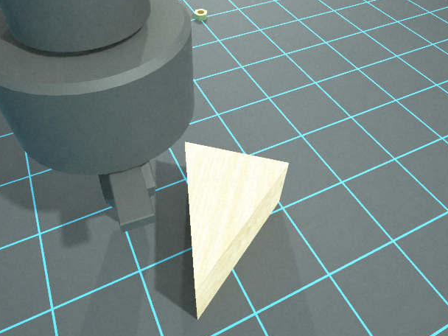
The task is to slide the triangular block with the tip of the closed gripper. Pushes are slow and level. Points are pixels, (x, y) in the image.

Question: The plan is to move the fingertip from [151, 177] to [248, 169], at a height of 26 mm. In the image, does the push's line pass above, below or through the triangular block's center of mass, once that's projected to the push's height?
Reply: Above it

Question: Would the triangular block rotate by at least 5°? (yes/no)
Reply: yes
